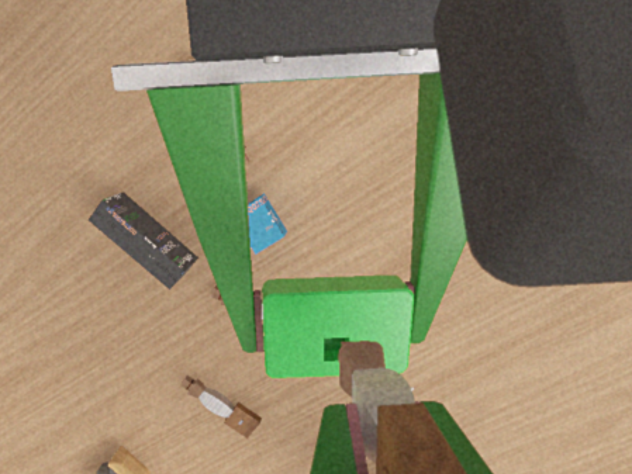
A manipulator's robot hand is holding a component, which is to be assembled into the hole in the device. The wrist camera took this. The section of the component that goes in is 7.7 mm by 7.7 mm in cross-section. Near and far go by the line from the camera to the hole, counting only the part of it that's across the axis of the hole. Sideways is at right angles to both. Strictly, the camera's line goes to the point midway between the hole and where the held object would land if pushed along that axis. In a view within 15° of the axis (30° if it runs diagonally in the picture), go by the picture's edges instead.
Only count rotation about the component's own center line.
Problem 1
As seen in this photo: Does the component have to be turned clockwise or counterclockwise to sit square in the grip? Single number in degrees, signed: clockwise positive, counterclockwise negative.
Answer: 2
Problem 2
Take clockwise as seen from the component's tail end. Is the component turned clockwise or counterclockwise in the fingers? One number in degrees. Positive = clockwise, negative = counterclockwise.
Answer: -2
